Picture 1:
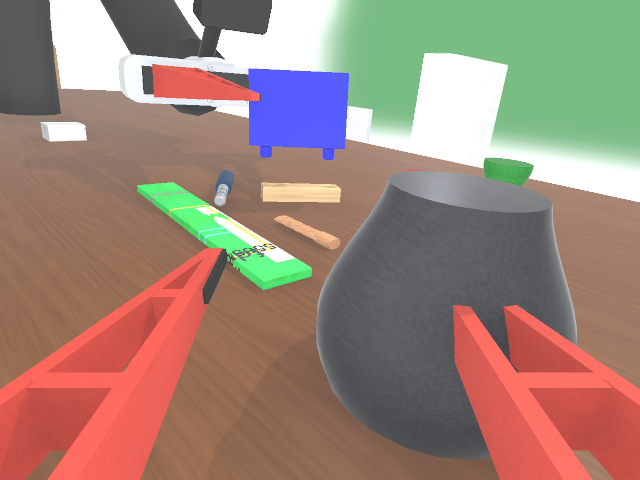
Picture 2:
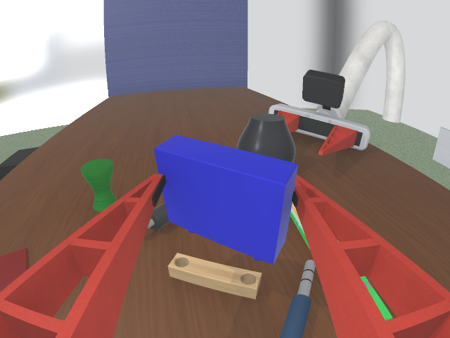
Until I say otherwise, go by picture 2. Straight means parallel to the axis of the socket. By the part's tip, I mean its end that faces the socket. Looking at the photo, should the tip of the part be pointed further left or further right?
It should be pointed further left.
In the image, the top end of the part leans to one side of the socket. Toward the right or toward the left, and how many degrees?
Toward the left, 1.9°
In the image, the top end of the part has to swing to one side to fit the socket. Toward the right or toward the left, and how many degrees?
Toward the right, 1.9°
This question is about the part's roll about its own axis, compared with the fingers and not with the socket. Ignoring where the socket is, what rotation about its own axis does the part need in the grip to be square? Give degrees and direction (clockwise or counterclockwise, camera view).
30.0° counterclockwise
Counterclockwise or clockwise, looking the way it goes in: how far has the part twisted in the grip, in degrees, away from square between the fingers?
clockwise, 30.0 degrees
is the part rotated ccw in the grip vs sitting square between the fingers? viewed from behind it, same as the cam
no
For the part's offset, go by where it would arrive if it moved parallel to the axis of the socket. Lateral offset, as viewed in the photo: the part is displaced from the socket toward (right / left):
Right
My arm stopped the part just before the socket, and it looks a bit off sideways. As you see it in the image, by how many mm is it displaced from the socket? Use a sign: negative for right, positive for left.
-6.1 mm
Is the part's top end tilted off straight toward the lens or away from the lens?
Toward the lens, 7.3 degrees.
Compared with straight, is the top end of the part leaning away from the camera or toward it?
Toward
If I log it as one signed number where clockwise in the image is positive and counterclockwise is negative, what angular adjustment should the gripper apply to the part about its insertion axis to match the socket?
-11.9°
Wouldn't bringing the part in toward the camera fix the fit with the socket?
Yes
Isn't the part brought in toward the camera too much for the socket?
No
